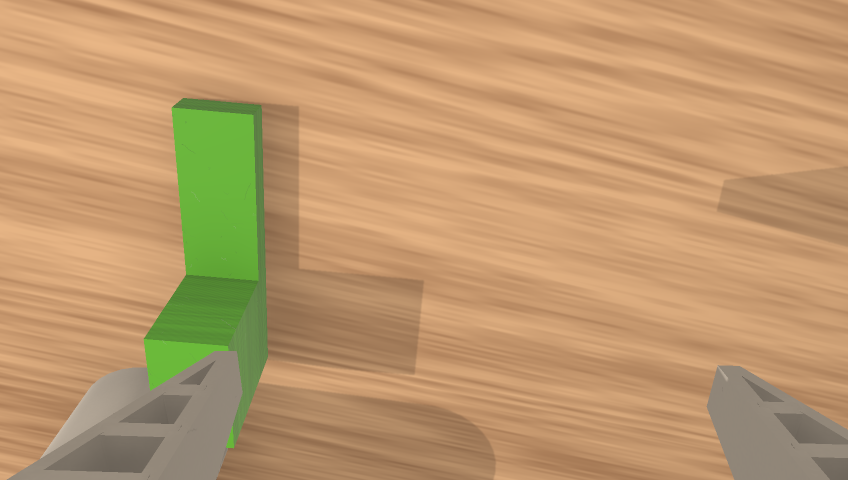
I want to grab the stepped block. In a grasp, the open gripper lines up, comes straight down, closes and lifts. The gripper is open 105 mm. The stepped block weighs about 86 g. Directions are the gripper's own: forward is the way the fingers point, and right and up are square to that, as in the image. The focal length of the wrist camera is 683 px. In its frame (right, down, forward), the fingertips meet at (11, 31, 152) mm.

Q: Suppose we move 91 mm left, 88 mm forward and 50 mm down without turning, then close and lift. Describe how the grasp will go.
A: It's held firmly, and lifts cleanly.

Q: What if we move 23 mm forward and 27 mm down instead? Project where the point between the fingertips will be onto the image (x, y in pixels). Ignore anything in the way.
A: (466, 404)

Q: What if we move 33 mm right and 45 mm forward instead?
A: (587, 279)
